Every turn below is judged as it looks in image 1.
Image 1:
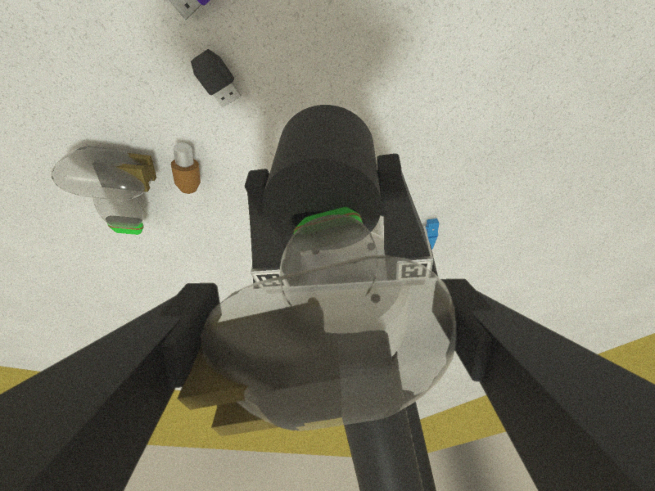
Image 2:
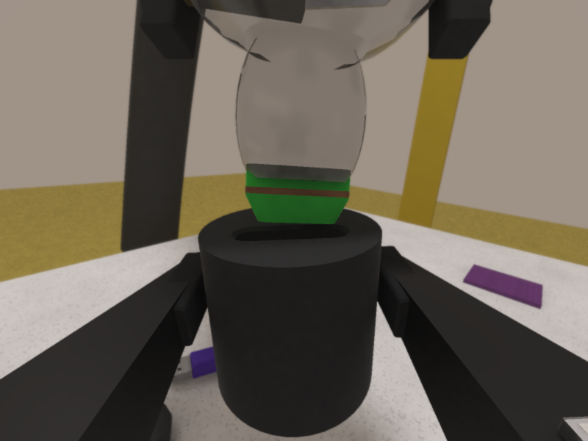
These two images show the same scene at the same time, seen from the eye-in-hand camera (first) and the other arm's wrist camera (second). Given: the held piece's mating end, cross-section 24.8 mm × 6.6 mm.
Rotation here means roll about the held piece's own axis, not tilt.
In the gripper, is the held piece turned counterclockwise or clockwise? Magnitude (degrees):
counterclockwise, 16°
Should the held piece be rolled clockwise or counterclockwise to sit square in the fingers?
clockwise
